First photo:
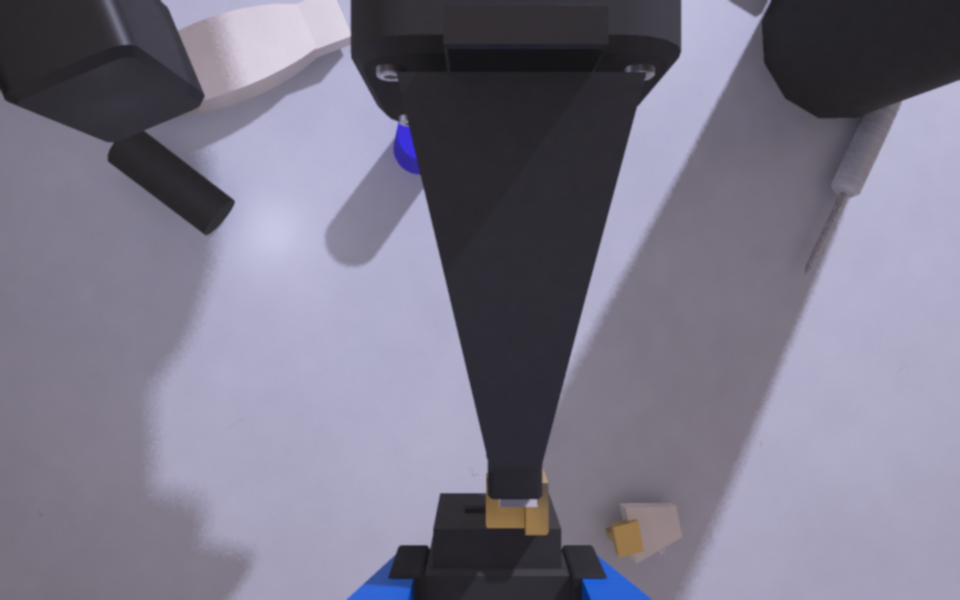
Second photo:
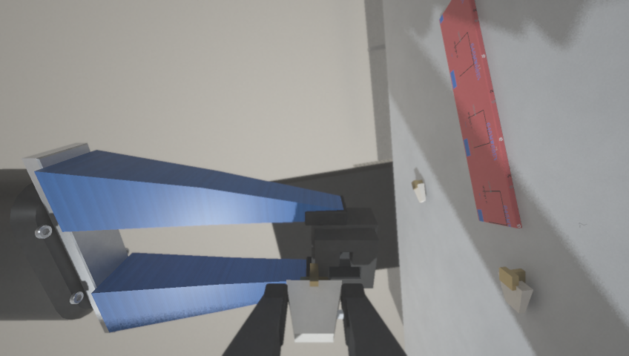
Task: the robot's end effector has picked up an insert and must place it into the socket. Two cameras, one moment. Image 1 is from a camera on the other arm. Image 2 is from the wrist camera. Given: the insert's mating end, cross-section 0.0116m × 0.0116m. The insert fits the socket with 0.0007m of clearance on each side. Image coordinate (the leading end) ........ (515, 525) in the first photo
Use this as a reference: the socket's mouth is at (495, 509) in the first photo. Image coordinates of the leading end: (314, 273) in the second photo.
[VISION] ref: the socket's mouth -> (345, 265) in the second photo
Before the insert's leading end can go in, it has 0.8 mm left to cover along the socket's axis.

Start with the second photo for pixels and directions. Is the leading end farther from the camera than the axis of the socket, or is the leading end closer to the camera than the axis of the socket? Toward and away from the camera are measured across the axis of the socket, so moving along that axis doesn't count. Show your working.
The second photo: leading end at (314, 273), socket at (345, 265)
The first photo: leading end at (515, 525), socket at (495, 509)
Let g be the gap along the axis, d the offset away from the second photo's camera, and s the offset to the right in the second photo
s ≈ -13.0 mm
In the second photo it looks 1.5 mm out along the axis: 0.68 g + 0.73 d + 0.07 s = 1.5
In the first photo it looks -2.9 mm out along the axis: 0.96 g + 0.03 d + 0.29 s = -2.9
Solving: g = 0.8 mm, d = 2.5 mm
Final answer: Farther
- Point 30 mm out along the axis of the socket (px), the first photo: (495, 368)
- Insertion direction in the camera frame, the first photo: [0.00, 1.00, 0.01]
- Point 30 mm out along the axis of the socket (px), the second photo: (357, 337)
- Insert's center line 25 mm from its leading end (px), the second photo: (314, 332)
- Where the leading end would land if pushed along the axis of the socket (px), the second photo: (314, 272)
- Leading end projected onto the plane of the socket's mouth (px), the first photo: (515, 529)
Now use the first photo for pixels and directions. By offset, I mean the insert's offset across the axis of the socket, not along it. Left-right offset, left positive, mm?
-4.0 mm
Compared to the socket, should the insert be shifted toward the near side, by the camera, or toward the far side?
Toward the far side, 12.6 mm.
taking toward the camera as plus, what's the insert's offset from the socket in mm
+12.6 mm
